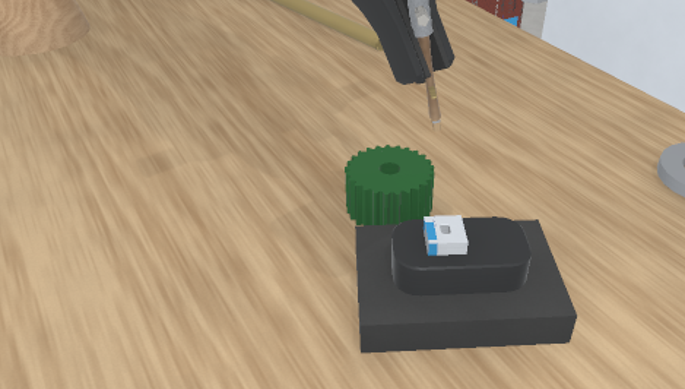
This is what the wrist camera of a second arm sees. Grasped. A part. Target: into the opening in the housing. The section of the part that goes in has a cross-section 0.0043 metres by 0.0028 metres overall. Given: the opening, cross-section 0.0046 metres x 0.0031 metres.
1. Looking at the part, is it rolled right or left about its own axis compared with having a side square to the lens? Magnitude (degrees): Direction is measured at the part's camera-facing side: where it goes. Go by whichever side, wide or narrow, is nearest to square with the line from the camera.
Can't tell exactly from this view: probably between 19° left and 22° right. I'd look again from closer, or from another side.
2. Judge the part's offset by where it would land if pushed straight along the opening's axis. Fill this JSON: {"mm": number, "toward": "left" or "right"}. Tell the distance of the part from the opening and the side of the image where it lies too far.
{"mm": 5.5, "toward": "left"}
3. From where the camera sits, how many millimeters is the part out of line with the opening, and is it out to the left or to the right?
5.5 mm, to the left
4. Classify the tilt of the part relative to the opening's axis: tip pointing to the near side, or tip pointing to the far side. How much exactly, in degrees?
far side, 1°
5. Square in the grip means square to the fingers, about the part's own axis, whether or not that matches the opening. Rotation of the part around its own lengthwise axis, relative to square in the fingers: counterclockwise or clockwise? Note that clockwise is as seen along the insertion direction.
clockwise
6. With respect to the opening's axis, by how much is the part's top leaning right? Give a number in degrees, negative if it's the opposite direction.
-11
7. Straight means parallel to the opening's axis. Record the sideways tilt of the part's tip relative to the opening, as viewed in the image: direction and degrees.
Right, 11°
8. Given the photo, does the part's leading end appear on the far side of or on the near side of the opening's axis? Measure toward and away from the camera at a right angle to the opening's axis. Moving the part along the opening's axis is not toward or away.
far side
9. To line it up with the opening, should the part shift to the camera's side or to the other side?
the camera's side
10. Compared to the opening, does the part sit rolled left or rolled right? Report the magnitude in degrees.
Can't tell exactly from this view: somewhere between 37° left and 5° right. A closer look or another angle would help.
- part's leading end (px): (436, 128)
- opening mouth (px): (445, 229)
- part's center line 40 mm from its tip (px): (420, 15)
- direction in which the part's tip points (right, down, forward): [0.17, 0.76, 0.63]
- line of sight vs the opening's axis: 51°
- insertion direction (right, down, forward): [-0.02, 0.77, 0.63]
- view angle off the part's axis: 59°
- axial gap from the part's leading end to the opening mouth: 21.1 mm
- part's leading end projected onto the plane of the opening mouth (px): (433, 178)
